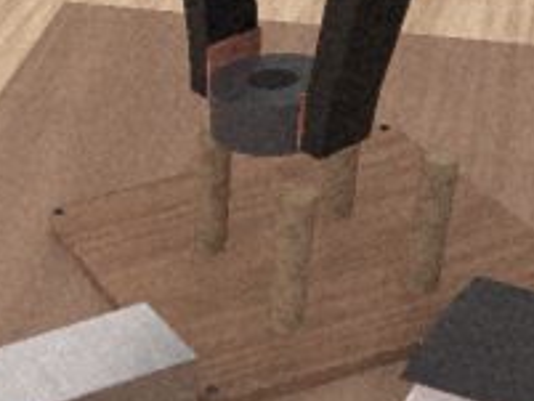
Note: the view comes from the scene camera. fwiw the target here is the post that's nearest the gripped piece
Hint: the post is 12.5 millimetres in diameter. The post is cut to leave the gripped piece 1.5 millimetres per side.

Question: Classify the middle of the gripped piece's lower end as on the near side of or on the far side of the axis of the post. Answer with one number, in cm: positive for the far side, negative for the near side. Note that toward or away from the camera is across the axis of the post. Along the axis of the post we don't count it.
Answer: -1.04

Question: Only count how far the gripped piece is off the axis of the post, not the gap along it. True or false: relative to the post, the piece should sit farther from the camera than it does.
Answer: True

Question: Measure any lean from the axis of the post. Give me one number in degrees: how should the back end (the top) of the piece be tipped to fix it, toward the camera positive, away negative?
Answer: +2.4°

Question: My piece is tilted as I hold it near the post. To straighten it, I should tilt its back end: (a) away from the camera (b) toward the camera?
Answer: b

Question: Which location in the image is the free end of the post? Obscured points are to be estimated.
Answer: [298, 193]

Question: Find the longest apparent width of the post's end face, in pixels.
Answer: 39

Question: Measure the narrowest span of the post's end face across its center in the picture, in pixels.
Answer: 20

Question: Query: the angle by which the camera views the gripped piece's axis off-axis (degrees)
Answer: 63.8

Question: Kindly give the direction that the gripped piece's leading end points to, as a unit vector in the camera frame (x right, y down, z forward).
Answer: [0.15, 0.82, 0.55]

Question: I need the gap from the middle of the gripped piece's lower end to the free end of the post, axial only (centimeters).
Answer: 2.93

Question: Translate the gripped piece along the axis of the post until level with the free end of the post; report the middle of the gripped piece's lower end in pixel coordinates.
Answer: [266, 207]
